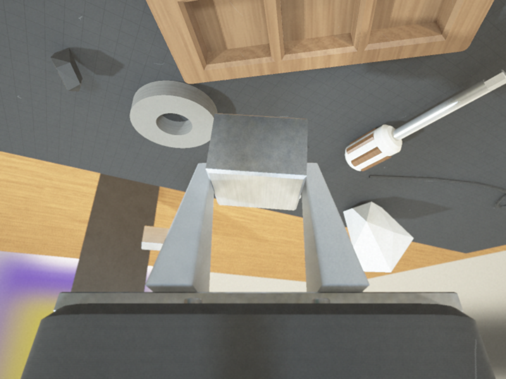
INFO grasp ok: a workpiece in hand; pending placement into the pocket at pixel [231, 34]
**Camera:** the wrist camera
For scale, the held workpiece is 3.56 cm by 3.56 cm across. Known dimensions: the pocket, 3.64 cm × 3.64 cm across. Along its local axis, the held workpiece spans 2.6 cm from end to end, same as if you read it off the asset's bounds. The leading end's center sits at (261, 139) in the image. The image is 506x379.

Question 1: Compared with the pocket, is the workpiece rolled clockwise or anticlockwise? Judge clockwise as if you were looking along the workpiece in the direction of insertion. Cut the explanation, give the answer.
clockwise
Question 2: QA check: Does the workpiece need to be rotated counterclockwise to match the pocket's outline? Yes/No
Yes
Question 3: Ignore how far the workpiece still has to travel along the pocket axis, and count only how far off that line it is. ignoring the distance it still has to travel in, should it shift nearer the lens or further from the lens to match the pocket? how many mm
nearer the lens, 6 mm
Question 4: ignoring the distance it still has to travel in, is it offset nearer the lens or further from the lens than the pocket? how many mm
further from the lens, 6 mm
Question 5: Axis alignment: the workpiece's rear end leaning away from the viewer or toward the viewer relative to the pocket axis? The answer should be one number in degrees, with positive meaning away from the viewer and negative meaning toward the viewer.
3.6
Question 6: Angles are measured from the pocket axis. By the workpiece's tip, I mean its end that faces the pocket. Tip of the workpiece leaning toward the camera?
Yes
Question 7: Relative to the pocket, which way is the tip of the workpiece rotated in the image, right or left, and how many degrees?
Right, 5.0 degrees
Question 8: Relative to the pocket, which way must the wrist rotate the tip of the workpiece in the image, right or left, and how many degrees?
Left, 5.0 degrees
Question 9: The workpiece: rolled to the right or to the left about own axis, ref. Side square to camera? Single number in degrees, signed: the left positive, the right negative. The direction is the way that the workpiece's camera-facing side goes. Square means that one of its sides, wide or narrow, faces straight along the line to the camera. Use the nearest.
2.6
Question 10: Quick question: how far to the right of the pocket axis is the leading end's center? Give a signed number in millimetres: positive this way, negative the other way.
14
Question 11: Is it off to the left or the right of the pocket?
right
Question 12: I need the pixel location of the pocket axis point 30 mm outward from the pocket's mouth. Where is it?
(229, 78)
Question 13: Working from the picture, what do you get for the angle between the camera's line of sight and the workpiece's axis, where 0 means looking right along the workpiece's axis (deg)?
58.2
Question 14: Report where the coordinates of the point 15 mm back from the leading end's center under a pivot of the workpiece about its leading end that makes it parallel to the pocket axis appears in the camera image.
(261, 169)
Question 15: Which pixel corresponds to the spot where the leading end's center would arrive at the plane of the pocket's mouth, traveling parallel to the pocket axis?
(259, 46)
